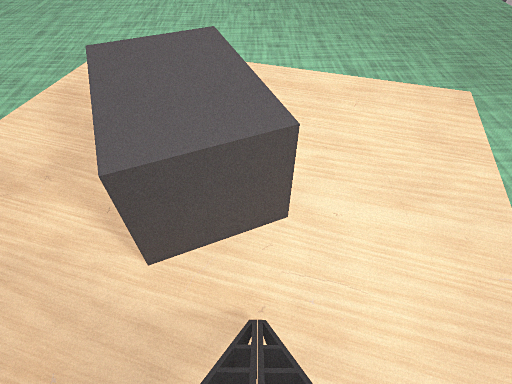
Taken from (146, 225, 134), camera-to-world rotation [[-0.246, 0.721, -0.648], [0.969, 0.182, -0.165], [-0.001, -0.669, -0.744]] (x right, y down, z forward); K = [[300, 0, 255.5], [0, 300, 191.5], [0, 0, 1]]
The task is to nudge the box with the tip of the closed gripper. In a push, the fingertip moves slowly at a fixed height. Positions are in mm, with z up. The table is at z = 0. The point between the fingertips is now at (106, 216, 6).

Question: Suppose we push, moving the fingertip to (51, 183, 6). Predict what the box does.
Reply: It slides along with almost no turn.
